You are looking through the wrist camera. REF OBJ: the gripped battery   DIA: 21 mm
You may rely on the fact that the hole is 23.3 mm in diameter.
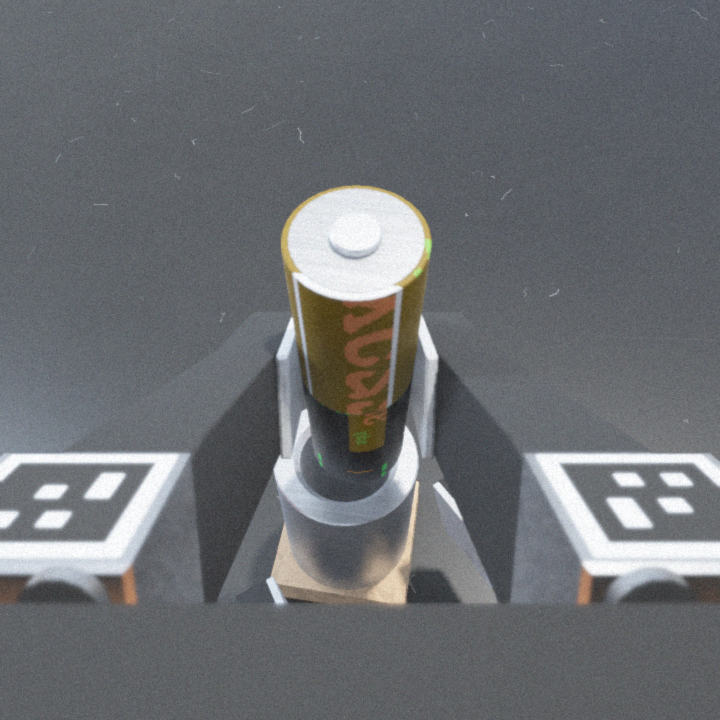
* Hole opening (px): x=345, y=456
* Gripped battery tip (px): x=357, y=440
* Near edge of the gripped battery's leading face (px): x=358, y=483
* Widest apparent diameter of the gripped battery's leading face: 90 px
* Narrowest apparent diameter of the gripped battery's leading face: 83 px
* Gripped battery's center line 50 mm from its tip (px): x=356, y=319
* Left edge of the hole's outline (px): x=299, y=457
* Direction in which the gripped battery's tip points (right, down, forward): [0.00, 0.52, 0.85]
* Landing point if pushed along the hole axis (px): x=357, y=465
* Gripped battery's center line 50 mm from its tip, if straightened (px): x=358, y=288
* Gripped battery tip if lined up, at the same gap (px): x=345, y=430
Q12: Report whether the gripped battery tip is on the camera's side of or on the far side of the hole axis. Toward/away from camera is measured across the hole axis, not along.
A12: Camera's side
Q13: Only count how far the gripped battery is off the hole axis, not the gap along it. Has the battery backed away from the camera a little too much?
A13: No
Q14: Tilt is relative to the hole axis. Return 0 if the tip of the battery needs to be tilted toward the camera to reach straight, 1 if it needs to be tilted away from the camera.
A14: 0
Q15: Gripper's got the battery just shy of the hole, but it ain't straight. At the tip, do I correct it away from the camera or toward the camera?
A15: Toward
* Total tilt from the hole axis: 8°
